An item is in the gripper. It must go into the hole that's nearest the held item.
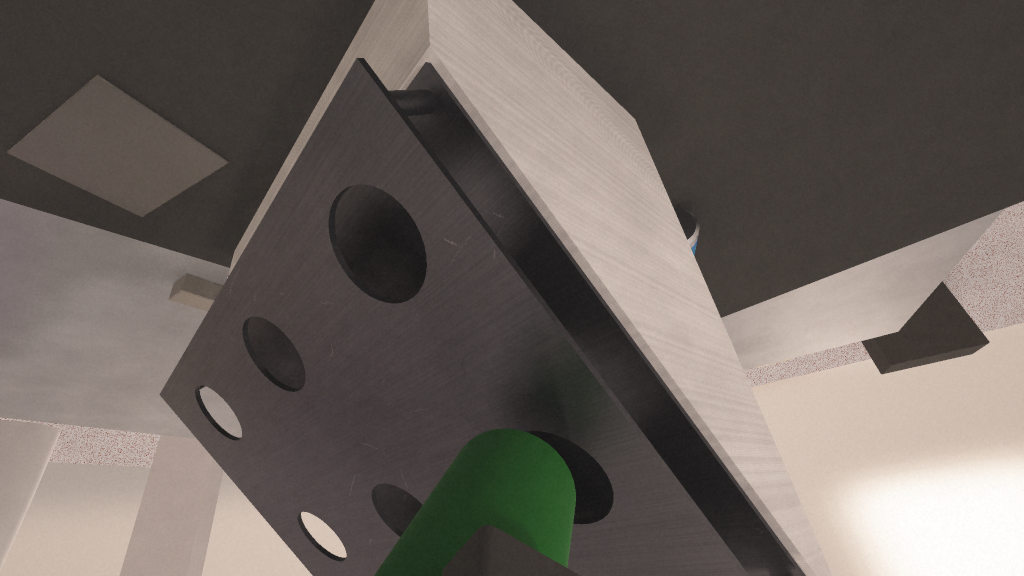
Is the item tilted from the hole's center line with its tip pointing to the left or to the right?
Left
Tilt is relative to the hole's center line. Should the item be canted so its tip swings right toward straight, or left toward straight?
Right
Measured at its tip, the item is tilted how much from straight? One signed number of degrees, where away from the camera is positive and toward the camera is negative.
+21°
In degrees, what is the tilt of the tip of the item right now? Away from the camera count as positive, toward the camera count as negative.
+21°
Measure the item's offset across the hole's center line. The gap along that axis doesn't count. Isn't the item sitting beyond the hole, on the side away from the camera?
No
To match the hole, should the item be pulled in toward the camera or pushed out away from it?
Pushed out
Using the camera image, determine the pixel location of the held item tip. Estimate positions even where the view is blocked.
(513, 483)
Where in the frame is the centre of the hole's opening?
(554, 479)
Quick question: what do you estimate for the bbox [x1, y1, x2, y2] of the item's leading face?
[464, 433, 566, 532]
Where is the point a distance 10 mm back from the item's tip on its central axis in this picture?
(502, 514)
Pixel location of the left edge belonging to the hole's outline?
(503, 447)
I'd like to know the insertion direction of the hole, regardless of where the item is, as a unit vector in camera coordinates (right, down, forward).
[0.43, -0.40, 0.81]
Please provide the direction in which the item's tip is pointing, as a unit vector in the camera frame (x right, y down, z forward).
[0.23, -0.13, 0.97]
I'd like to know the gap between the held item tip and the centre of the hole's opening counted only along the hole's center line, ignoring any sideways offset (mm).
8.2 mm
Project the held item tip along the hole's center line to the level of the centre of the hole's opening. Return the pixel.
(529, 455)
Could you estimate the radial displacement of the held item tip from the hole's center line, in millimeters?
7.6 mm
